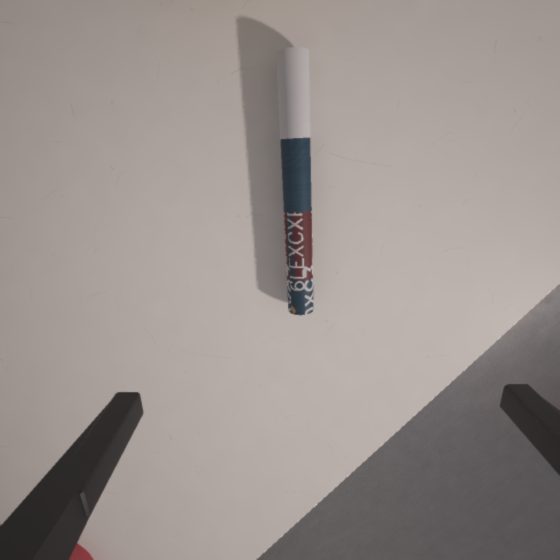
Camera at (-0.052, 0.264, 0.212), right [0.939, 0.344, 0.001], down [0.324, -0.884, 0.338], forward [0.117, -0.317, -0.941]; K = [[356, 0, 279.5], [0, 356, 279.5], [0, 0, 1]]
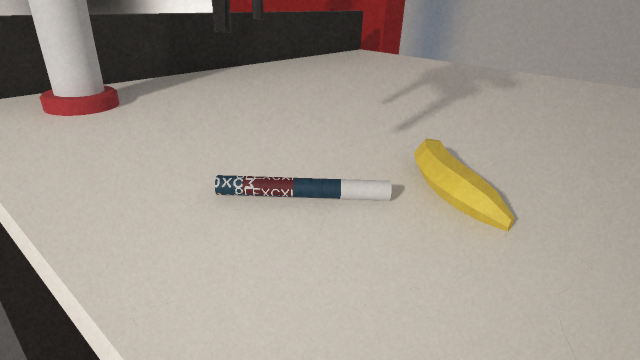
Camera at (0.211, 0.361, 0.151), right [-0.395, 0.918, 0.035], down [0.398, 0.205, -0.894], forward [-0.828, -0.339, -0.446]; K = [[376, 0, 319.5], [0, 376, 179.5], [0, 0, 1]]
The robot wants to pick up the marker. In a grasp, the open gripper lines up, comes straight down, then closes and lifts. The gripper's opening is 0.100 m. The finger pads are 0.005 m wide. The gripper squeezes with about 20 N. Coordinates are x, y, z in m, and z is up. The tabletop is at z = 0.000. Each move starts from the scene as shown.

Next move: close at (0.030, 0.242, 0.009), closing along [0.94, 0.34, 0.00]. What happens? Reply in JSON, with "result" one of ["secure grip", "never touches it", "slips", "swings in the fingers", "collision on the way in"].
{"result": "collision on the way in"}

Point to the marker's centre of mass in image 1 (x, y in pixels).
(297, 195)

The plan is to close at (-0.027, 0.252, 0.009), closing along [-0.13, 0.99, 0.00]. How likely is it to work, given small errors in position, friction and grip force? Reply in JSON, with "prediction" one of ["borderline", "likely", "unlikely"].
{"prediction": "unlikely"}

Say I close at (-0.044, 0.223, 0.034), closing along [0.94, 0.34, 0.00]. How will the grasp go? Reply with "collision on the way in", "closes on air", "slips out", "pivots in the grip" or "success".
closes on air

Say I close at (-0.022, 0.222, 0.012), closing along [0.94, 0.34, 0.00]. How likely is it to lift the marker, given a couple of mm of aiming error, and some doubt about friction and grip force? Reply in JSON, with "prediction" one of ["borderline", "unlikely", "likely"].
{"prediction": "borderline"}

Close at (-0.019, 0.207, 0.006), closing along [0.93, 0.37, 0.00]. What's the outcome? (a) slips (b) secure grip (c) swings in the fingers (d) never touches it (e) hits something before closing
b
